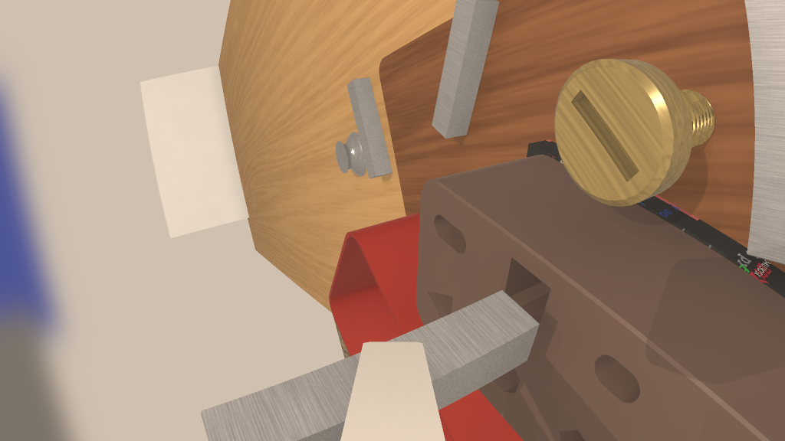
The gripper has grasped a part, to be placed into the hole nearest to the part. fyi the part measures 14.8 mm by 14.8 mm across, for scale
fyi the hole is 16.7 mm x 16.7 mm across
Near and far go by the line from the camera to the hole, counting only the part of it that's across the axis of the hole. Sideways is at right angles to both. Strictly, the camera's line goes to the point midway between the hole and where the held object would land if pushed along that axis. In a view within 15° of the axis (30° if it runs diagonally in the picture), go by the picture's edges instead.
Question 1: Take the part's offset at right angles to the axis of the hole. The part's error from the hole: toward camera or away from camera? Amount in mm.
Toward camera, 6 mm.

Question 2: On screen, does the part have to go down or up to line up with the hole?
Up

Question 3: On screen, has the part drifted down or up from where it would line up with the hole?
Down

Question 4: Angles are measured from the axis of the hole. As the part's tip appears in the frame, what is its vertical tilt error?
Tip tilted up
